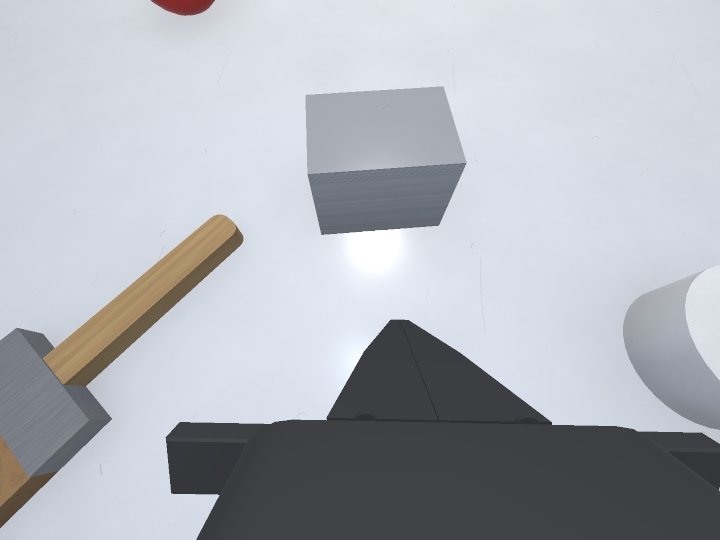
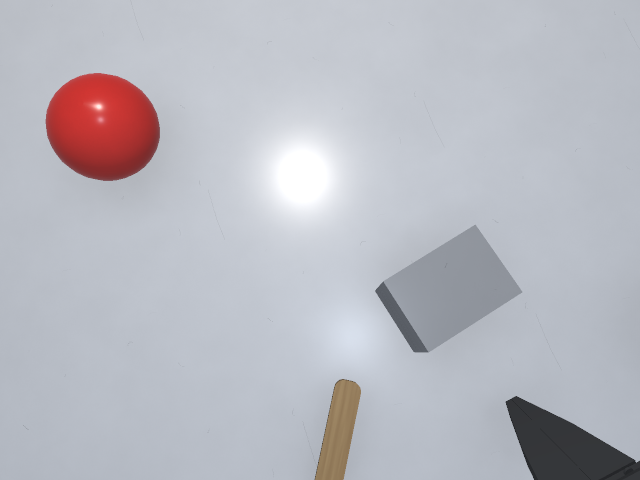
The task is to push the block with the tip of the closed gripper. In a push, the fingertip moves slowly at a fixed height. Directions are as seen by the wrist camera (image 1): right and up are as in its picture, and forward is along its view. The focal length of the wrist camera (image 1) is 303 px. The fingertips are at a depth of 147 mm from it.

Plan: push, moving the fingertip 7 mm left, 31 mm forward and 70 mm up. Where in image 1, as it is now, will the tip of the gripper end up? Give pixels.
[380, 203]

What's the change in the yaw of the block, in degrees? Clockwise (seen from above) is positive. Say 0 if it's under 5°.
0
